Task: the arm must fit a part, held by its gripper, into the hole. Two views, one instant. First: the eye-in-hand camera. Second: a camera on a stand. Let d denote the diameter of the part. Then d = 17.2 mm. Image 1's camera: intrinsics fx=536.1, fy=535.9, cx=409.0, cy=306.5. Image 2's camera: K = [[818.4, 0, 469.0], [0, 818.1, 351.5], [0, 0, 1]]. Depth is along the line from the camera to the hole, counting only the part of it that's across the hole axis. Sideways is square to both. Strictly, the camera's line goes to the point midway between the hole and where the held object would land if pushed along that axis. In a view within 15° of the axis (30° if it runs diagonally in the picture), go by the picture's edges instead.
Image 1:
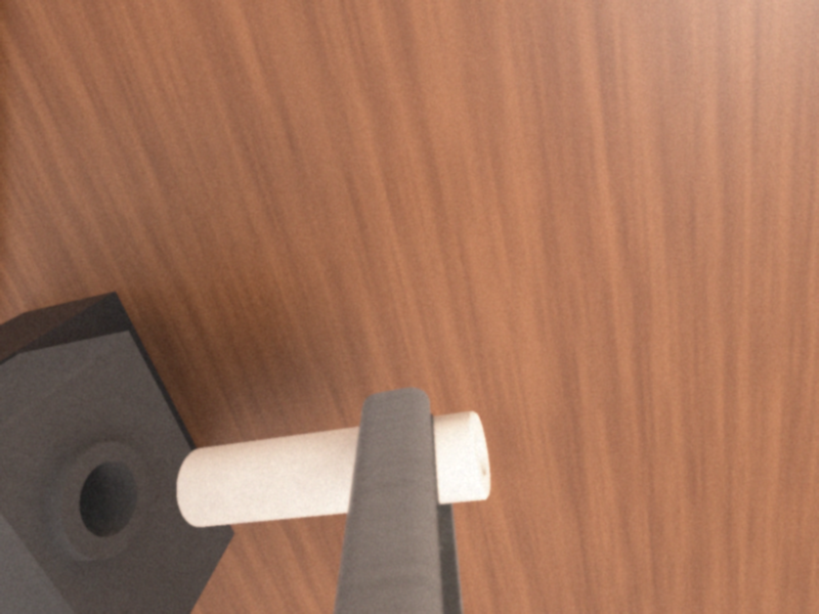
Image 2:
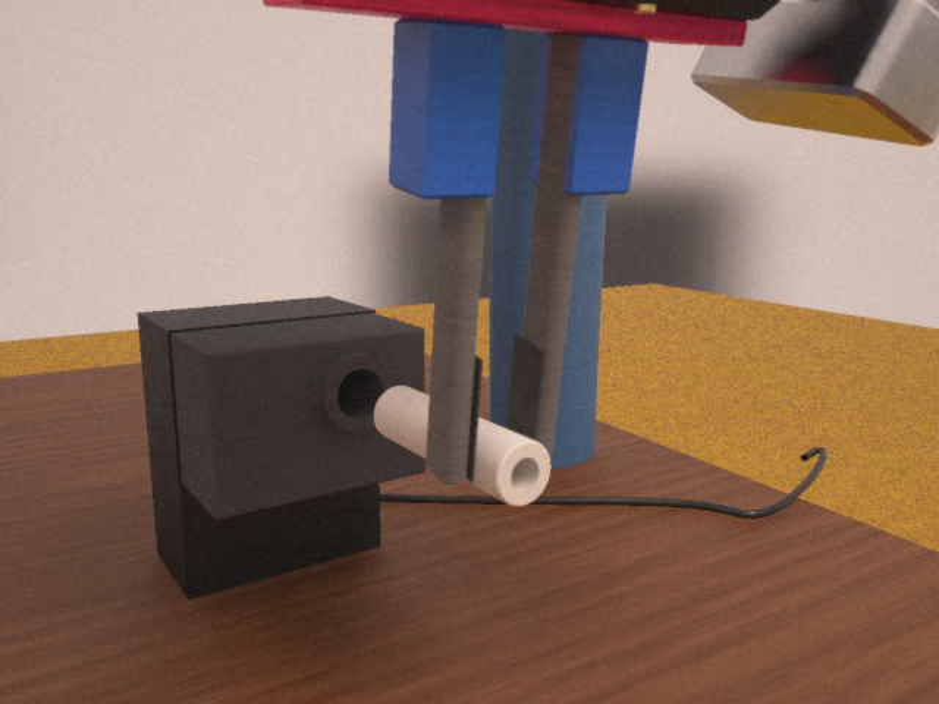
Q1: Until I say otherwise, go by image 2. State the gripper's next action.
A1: It's lined up and straight, so slide it straight in.
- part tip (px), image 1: [202, 486]
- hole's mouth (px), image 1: [110, 498]
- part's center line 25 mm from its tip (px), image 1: [300, 475]
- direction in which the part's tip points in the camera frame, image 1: [-0.95, 0.18, 0.24]
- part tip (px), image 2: [398, 412]
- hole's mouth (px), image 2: [360, 393]
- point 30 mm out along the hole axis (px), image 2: [404, 415]
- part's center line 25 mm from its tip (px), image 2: [440, 432]
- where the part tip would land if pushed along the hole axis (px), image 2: [361, 394]
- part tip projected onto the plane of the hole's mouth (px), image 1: [110, 497]
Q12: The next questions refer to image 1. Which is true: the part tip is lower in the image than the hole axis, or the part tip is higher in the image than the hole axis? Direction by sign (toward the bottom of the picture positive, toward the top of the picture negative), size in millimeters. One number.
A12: -0.1
